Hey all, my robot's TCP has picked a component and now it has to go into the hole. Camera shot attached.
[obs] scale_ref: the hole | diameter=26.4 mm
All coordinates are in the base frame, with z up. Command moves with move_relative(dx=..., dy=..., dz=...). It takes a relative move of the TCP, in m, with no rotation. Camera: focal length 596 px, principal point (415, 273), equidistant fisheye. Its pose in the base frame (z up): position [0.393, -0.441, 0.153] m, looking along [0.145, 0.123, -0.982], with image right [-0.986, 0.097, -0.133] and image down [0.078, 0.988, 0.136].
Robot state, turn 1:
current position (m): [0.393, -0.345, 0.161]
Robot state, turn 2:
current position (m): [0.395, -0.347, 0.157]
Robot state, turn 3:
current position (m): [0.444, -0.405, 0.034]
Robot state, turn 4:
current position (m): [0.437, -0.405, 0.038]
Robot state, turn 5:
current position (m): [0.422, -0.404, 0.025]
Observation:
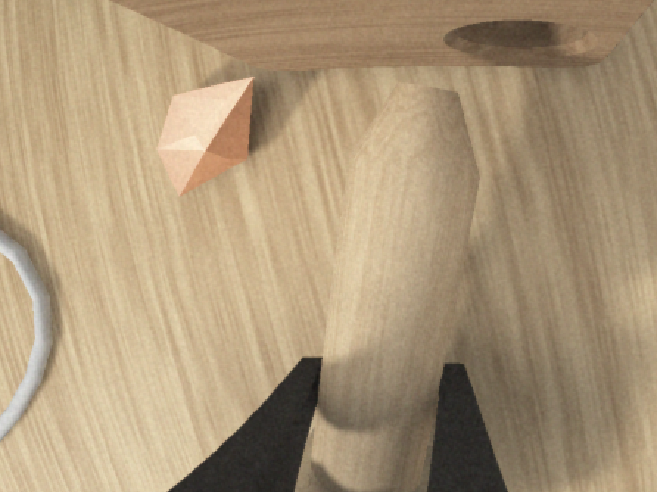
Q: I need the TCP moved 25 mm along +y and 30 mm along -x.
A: move_relative(dx=-0.030, dy=0.025, dz=0.000)
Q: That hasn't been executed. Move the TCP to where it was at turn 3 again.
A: move_relative(dx=0.022, dy=-0.001, dz=0.009)
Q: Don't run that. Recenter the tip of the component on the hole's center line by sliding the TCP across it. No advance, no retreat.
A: move_relative(dx=-0.018, dy=0.002, dz=-0.001)
